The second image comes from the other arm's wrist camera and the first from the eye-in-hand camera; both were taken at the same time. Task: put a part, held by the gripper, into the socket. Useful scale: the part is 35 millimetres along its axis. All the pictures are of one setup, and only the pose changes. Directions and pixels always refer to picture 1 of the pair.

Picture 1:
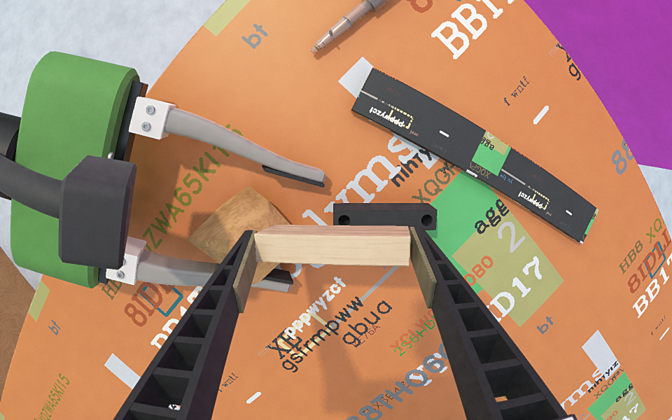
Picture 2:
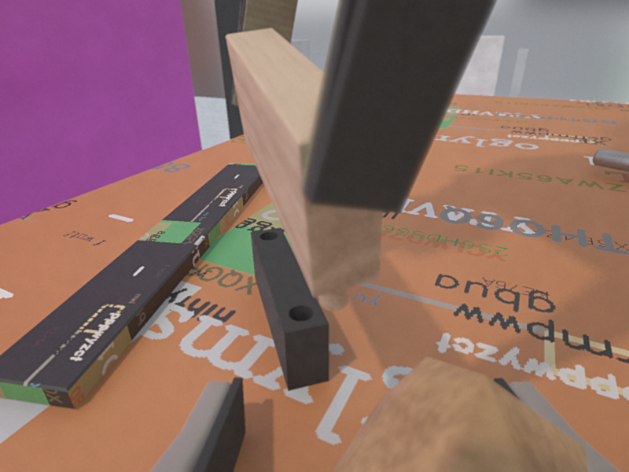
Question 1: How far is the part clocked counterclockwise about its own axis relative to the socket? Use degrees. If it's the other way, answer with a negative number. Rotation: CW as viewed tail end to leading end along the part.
1

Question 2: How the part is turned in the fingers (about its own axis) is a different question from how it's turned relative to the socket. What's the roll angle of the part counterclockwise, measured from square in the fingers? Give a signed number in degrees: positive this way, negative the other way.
-1

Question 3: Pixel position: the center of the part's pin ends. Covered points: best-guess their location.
(343, 233)

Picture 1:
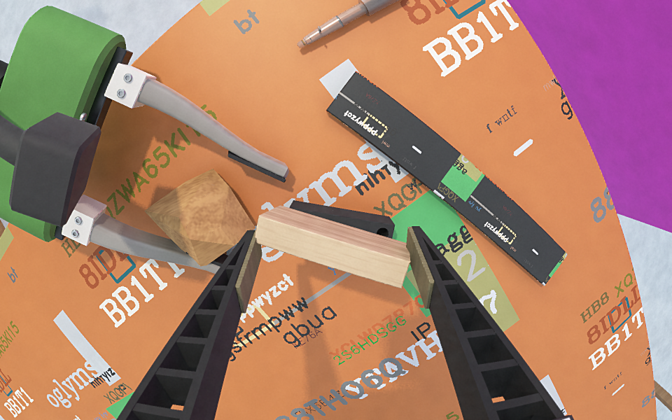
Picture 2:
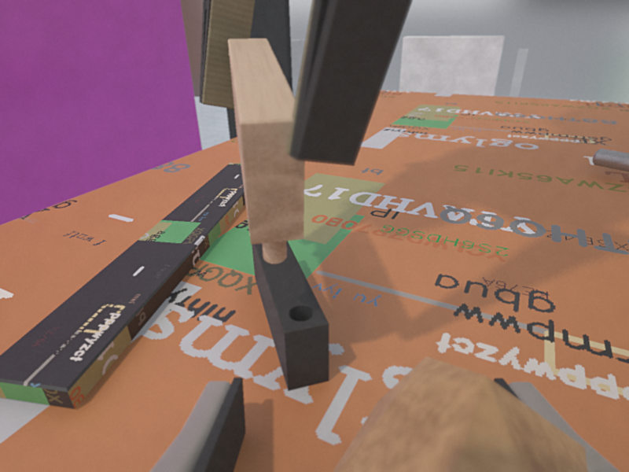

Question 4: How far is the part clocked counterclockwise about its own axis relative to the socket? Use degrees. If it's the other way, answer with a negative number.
-5

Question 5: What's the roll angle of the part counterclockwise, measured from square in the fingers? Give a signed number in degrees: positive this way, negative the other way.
-16

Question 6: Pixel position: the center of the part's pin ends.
(343, 230)

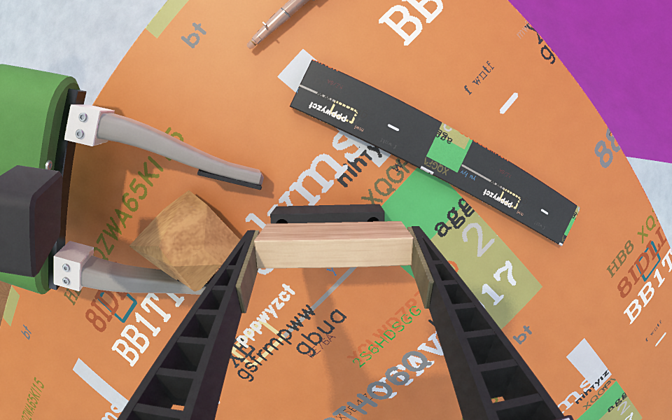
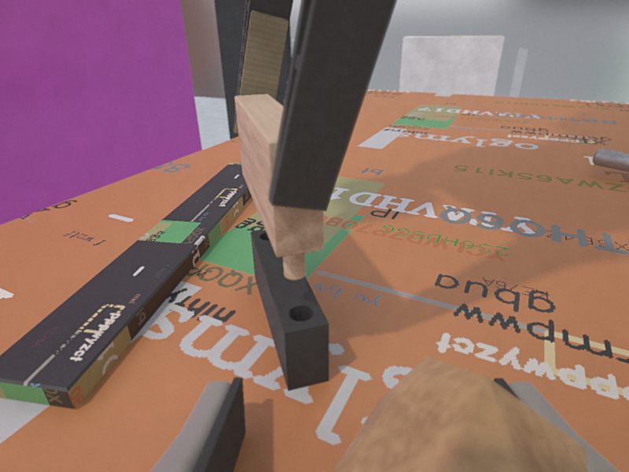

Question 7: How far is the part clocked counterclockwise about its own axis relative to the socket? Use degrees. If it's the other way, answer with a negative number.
0

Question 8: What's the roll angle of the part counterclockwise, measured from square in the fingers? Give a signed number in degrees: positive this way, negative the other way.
0

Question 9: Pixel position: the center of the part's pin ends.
(334, 228)

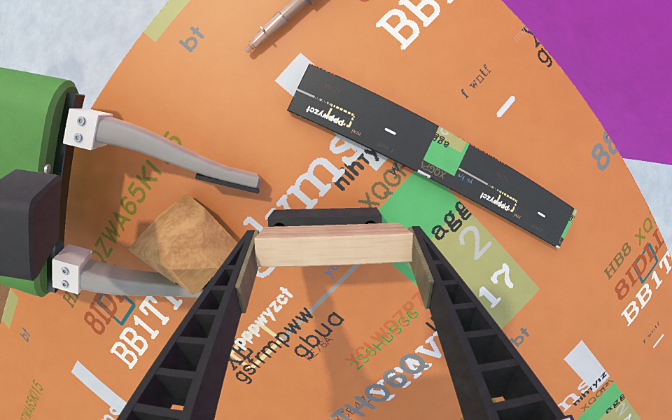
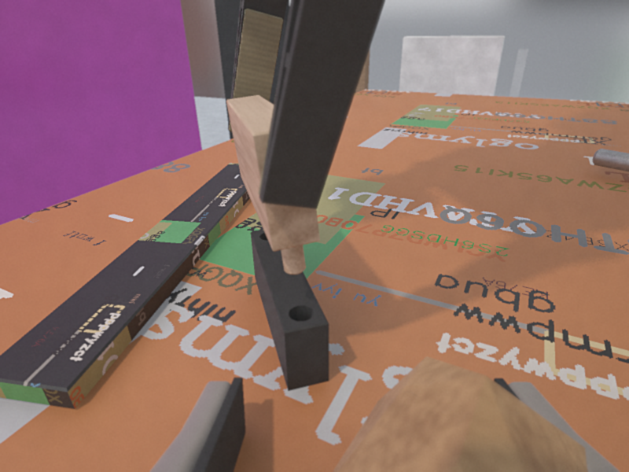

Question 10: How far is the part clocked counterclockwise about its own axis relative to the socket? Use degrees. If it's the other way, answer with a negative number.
0

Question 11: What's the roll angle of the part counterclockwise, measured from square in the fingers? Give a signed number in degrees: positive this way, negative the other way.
0

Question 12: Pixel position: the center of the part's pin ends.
(331, 232)

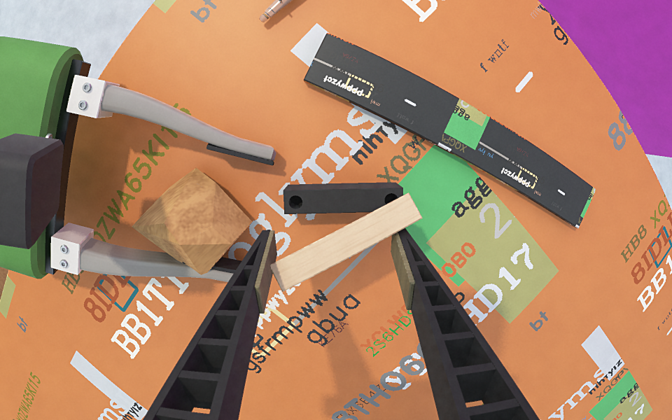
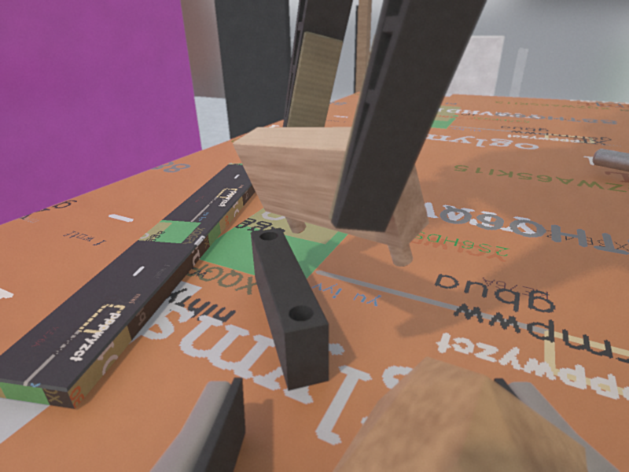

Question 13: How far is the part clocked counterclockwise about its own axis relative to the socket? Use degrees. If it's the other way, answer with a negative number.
26

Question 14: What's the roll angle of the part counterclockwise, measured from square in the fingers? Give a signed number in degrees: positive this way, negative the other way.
26

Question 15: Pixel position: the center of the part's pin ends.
(343, 245)

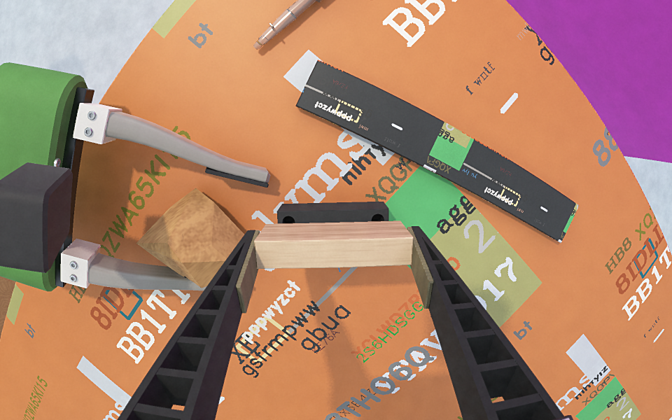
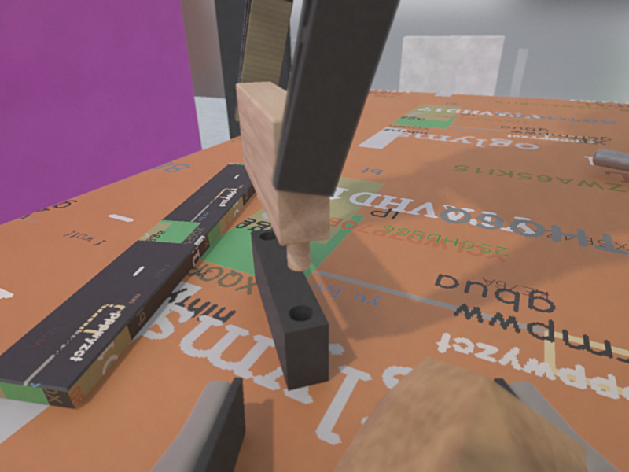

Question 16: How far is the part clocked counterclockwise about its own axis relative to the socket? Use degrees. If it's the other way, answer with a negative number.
0

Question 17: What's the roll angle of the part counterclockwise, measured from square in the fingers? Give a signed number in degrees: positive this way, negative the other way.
0

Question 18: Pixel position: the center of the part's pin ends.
(333, 228)
